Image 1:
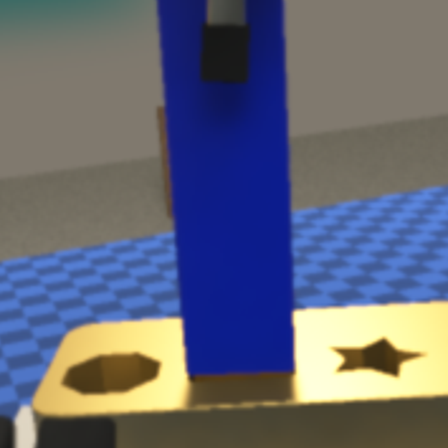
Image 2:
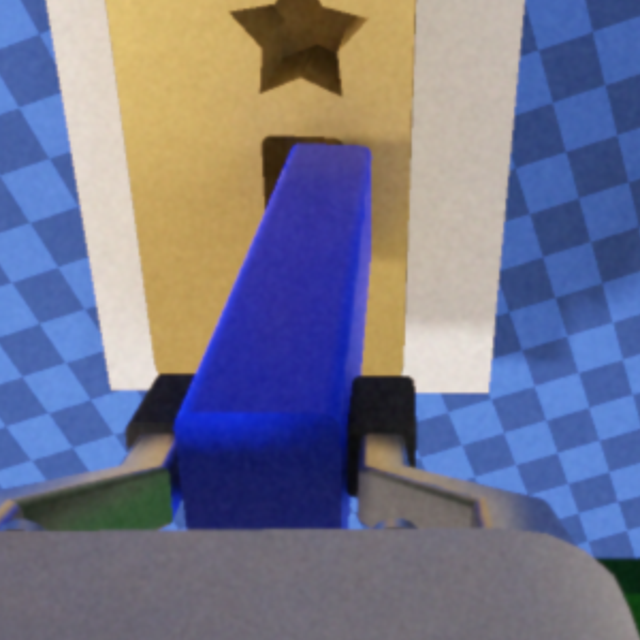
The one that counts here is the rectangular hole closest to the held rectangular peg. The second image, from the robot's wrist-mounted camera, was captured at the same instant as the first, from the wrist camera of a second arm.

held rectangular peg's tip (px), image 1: [241, 359]
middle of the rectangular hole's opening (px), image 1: [242, 365]
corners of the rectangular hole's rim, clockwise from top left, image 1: [190, 355], [295, 348], [298, 376], [185, 382]
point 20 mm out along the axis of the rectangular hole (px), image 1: [237, 306]
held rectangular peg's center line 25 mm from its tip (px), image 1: [236, 283]
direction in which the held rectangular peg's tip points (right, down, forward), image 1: [0.05, 0.95, 0.32]
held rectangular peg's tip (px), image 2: [332, 207]
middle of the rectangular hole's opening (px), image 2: [304, 199]
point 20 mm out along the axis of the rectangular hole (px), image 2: [295, 230]
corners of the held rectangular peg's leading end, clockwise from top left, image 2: [290, 143], [371, 146], [370, 266], [295, 265]
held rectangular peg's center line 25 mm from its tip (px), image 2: [323, 247]
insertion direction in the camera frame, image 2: [-0.06, -0.44, 0.90]
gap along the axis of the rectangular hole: 5.4 mm
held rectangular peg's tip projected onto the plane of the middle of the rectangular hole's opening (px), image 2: [334, 199]
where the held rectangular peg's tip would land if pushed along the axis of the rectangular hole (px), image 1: [242, 375]
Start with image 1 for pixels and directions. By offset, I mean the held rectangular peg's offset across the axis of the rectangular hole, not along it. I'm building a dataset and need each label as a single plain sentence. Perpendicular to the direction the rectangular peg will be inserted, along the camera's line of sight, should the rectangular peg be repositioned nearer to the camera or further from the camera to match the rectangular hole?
It should be repositioned further from the camera.
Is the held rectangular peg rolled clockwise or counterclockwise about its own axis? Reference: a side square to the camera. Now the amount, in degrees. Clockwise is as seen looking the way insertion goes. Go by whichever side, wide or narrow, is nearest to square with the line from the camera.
clockwise, 2°
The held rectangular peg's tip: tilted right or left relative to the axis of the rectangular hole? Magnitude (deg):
left, 1°
